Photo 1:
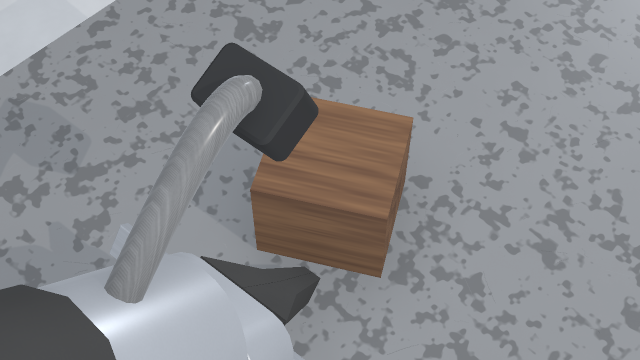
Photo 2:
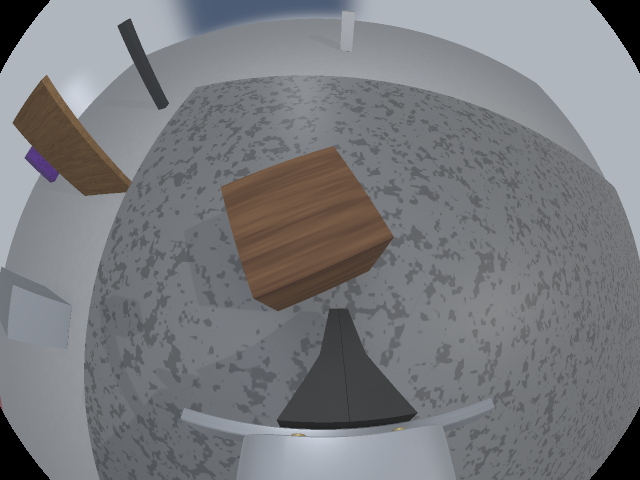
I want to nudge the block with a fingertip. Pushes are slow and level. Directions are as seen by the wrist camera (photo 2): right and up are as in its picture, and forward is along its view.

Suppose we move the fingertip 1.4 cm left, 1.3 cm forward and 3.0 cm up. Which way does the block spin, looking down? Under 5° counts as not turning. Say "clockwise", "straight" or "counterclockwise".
straight

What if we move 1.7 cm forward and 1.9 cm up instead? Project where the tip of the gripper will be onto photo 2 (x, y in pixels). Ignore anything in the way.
(336, 279)

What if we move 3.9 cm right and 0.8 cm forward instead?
(396, 309)
